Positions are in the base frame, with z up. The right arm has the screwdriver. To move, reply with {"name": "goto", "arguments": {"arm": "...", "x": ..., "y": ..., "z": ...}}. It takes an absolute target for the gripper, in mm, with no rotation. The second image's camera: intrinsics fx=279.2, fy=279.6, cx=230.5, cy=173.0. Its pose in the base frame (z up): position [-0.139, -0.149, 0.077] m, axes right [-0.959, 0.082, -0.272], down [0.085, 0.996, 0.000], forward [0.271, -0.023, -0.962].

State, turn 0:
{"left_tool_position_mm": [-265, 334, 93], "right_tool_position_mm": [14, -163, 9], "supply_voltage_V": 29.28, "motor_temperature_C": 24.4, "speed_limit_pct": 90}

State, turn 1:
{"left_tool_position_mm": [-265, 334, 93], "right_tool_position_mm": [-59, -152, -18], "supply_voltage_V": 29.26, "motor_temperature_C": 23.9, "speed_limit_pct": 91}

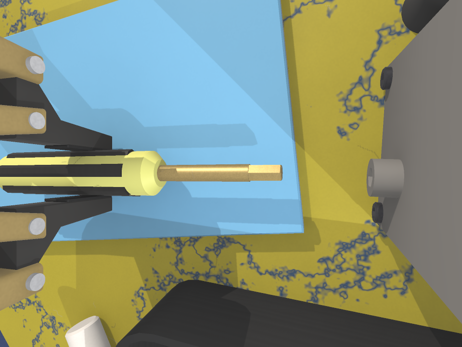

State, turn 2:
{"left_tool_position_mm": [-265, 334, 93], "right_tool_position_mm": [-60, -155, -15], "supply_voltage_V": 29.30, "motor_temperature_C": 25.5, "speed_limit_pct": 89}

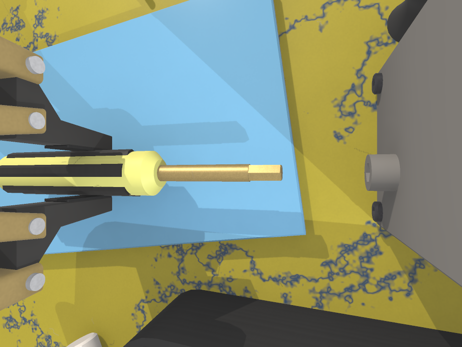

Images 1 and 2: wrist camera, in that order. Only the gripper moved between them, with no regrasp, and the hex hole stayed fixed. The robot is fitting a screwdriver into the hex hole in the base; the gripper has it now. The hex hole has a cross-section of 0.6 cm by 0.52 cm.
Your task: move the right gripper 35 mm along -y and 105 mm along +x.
{"name": "goto", "arguments": {"arm": "right", "x": 45, "y": -190, "z": -15}}
